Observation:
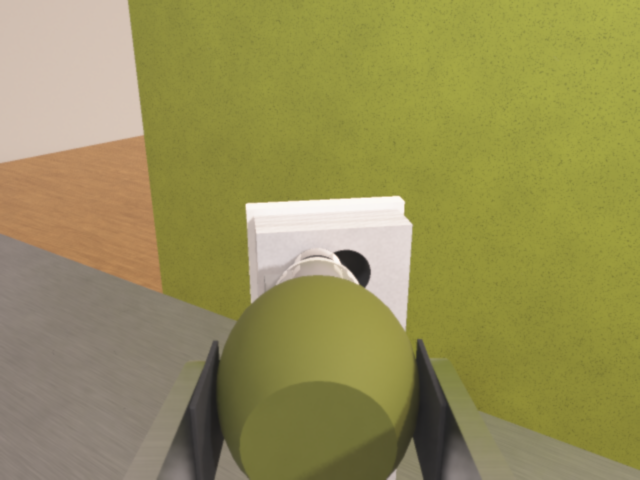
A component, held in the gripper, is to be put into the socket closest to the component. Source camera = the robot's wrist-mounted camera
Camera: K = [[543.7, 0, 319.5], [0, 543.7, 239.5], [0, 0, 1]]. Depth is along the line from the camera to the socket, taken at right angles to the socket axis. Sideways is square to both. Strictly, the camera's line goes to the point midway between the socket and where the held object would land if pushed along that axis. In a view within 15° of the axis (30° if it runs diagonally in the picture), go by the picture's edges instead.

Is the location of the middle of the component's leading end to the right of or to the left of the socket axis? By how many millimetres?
Left, 6.3 mm

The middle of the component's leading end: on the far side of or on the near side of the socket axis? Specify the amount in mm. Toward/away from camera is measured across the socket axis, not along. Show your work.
Tip at (317, 270), socket at (344, 274)
Gap along the axis ≈ 1.1 mm
Pushed straight in, it lands at (316, 268)
Its miss has a component of 16.3 px to the near side
Scale that way ≈ 3.28 px/mm
Offset = 16.3 / 3.28 = 5.0 mm
=> Near side, 5.0 mm

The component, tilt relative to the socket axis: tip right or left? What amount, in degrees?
Right, 7 deg

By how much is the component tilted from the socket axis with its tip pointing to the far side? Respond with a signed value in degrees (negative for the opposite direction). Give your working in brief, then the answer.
Tip at (317, 270)
50 mm back along its center line: (317, 372)
If it were straight, that would be at (358, 382)
The difference has a component of 22.7 px to the near side
At about 4.48 px/mm, that's 22.7 / 4.48 = 5.1 mm
Its rear end leans asin(5.1 / 50) = 6° that way, so its tip points to the far side
=> 6

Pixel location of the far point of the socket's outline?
(353, 297)

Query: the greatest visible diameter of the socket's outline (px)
55 px

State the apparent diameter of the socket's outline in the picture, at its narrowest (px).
49 px

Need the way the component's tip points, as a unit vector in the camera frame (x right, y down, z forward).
[-0.01, -0.32, 0.95]

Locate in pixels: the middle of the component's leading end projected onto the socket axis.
(344, 276)

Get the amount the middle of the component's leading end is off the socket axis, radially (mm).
8.0 mm
